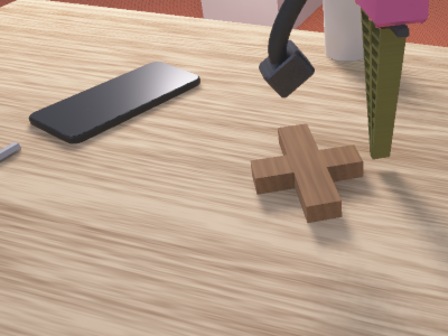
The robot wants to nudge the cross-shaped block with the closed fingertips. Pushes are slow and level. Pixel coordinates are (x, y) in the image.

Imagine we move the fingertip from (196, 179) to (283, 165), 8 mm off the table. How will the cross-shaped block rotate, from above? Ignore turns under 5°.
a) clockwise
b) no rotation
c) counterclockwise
a
